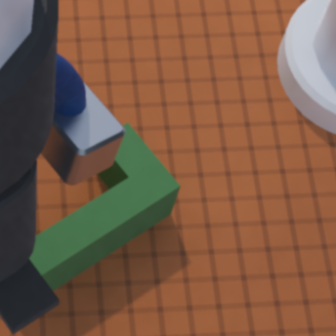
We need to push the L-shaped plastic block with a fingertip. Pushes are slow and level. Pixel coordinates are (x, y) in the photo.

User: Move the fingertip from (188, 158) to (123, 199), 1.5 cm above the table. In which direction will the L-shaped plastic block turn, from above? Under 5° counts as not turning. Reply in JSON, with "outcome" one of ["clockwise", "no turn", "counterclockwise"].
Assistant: {"outcome": "no turn"}
